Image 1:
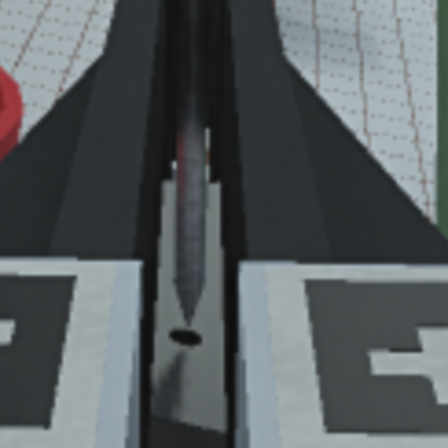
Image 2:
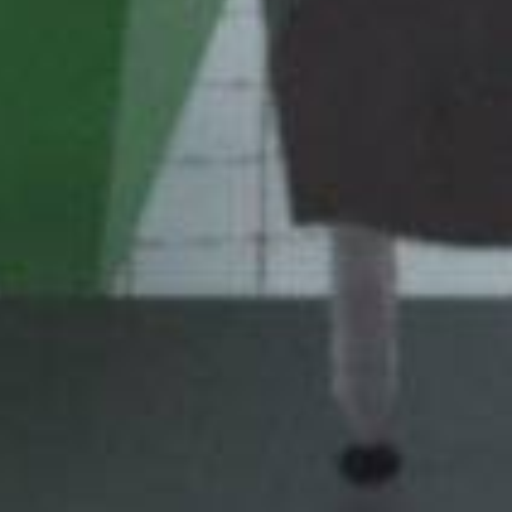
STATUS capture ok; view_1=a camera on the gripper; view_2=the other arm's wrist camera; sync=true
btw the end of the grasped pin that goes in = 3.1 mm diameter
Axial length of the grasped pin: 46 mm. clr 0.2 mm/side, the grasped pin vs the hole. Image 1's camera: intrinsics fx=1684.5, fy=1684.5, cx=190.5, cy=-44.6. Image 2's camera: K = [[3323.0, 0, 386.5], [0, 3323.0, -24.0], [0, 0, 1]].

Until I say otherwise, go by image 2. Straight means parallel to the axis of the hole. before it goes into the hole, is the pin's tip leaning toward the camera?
no

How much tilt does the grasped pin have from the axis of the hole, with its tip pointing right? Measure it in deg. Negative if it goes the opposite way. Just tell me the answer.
0
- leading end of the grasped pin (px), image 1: (188, 325)
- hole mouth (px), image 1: (185, 337)
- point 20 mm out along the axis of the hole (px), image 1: (222, 152)
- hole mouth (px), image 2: (370, 463)
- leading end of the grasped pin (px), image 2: (368, 443)
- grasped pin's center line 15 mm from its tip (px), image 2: (359, 251)
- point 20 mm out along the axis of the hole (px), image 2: (352, 158)
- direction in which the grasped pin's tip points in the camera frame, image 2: [0.03, 0.72, 0.69]
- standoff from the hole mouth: 1 mm
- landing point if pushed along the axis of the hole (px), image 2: (370, 463)
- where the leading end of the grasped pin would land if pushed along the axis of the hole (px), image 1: (185, 337)
